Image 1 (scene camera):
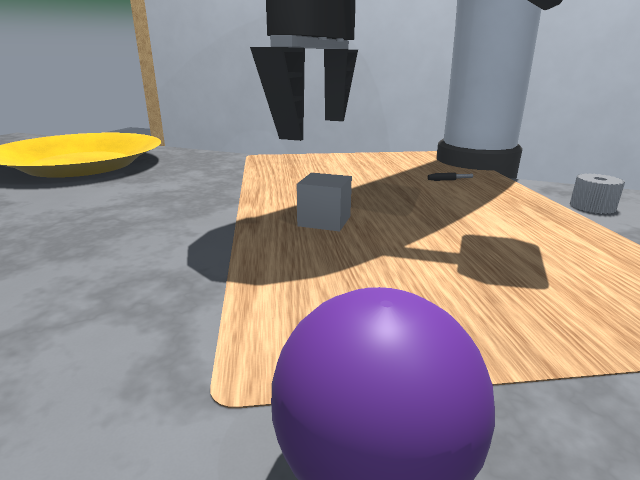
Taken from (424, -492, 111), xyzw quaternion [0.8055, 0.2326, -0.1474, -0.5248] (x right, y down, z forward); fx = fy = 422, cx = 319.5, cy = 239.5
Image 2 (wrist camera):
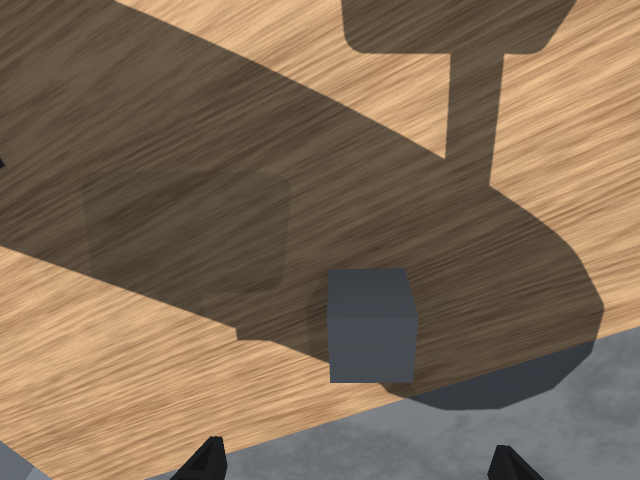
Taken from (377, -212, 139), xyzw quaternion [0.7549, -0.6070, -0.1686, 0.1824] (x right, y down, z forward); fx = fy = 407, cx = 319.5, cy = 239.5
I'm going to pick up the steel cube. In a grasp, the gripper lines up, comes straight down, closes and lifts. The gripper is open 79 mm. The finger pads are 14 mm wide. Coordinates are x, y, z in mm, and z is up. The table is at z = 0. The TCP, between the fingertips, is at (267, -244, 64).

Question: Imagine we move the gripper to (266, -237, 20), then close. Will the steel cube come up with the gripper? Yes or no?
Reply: Yes

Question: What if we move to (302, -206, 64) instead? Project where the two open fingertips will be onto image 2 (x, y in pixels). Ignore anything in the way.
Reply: (85, 340) and (401, 348)

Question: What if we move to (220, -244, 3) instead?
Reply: (245, 392) and (409, 396)

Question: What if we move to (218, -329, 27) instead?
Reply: (420, 470) and (599, 475)
